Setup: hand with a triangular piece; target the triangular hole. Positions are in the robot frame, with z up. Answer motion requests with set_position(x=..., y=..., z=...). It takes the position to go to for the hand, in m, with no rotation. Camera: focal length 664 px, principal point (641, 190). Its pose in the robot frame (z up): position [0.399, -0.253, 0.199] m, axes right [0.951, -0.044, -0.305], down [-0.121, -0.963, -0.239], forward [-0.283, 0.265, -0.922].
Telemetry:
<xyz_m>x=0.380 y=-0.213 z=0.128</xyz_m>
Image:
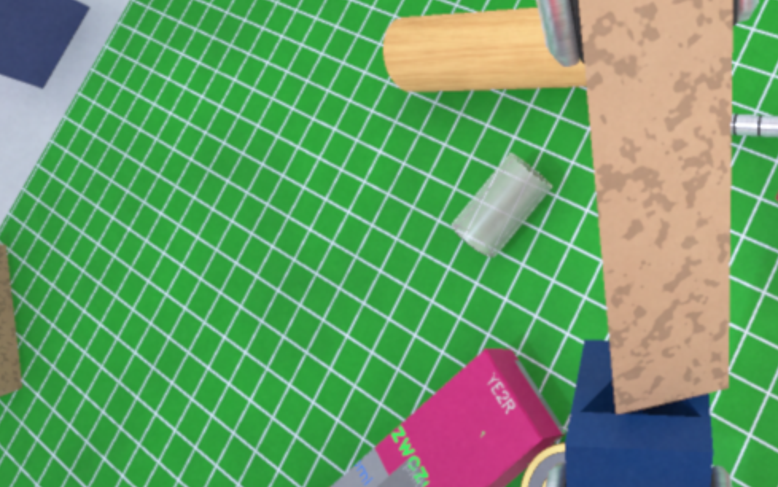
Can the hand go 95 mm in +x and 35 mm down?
set_position(x=0.475, y=-0.213, z=0.093)
